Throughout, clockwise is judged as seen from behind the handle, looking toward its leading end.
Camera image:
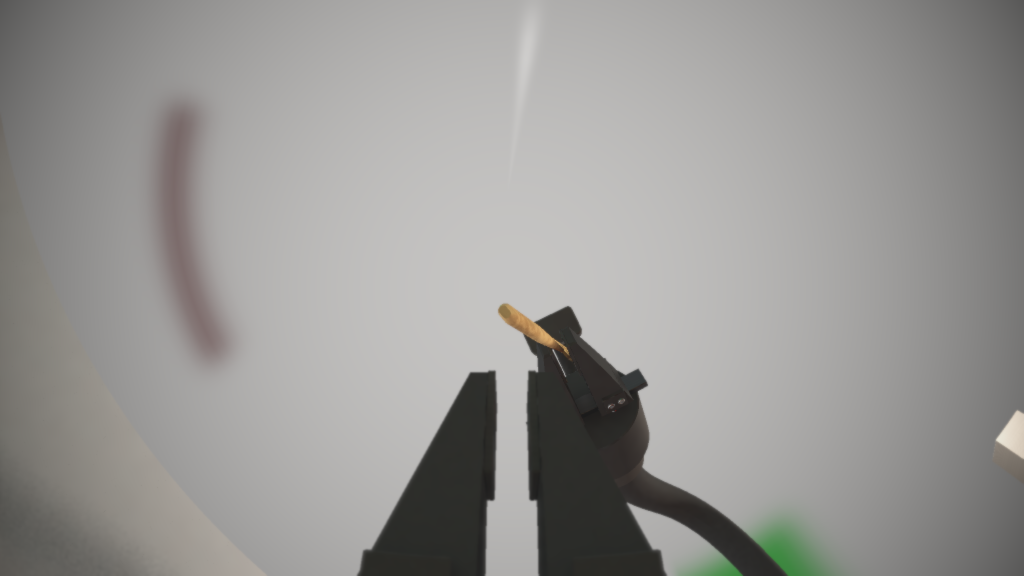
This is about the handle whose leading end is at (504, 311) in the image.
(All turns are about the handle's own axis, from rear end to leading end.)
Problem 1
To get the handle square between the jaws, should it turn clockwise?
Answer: No
